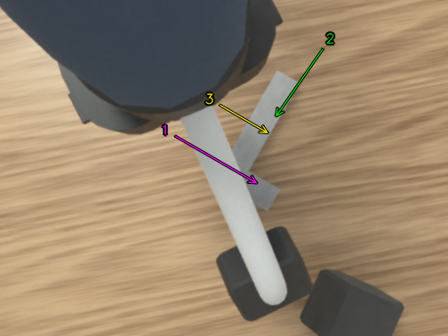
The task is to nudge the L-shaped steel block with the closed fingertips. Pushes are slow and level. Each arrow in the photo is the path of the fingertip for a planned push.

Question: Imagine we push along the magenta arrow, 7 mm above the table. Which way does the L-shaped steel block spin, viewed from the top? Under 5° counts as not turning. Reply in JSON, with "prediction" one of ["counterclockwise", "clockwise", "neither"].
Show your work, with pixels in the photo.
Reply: The push goes from (175, 136) to (256, 182).
In the photo, it goes mostly right.
The center of mass is at (256, 145).
The push's line passes below the center of mass.
Pushing right, below the center of mass, turns it counterclockwise.
Answer: {"prediction": "counterclockwise"}
